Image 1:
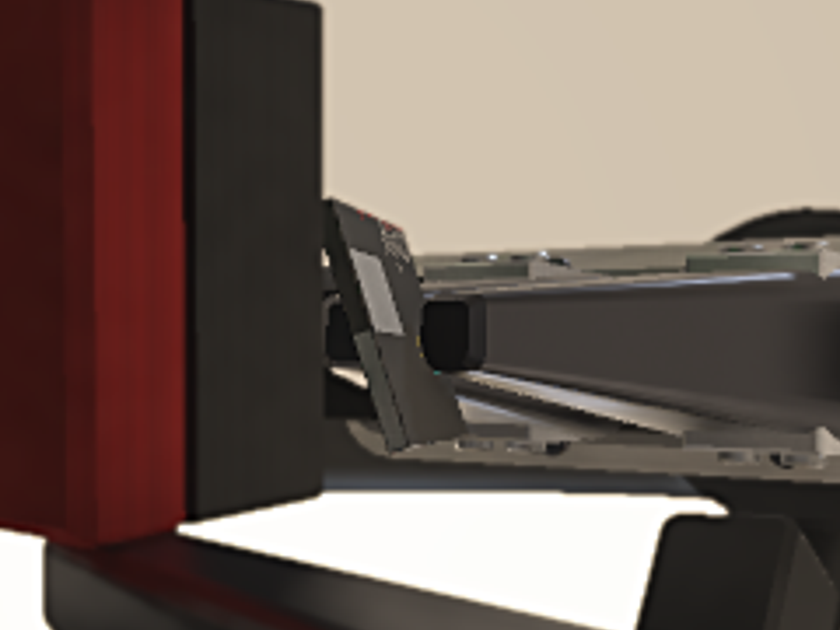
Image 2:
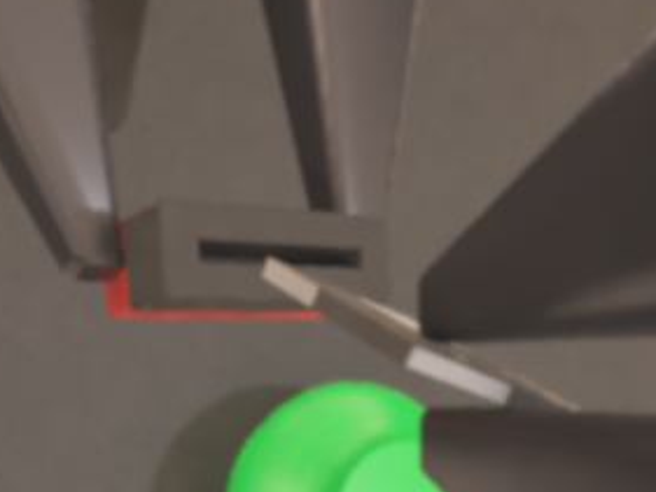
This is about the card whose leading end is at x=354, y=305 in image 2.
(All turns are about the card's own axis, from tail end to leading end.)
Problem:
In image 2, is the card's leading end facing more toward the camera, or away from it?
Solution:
Away
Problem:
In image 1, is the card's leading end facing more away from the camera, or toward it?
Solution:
Toward
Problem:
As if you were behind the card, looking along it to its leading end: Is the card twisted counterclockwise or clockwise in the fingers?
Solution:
Clockwise
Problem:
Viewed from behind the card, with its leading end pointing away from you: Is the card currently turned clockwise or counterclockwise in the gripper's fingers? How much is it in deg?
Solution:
Clockwise, 18°
